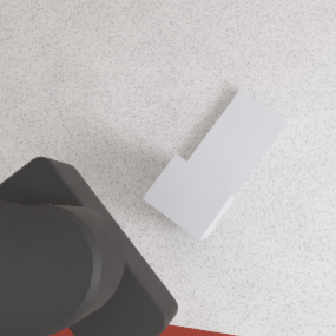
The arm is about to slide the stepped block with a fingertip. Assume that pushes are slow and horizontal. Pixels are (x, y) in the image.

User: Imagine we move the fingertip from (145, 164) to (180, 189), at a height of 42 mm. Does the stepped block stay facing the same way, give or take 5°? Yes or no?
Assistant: No
